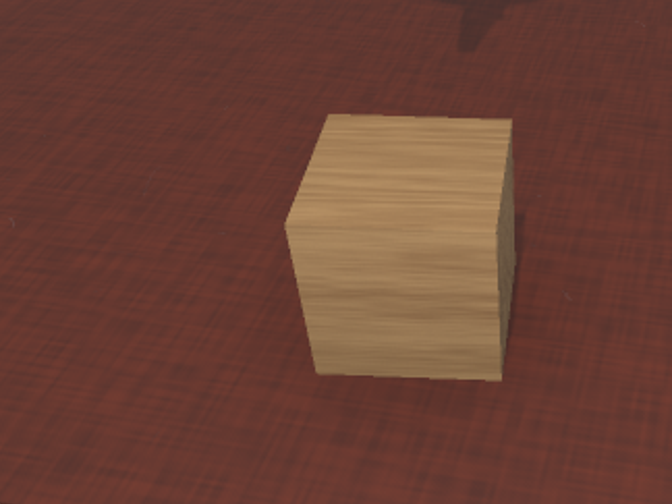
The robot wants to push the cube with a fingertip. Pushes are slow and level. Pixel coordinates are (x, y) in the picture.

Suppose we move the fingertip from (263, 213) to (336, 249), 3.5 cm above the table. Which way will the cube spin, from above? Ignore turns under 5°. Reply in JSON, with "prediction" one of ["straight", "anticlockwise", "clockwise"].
{"prediction": "anticlockwise"}
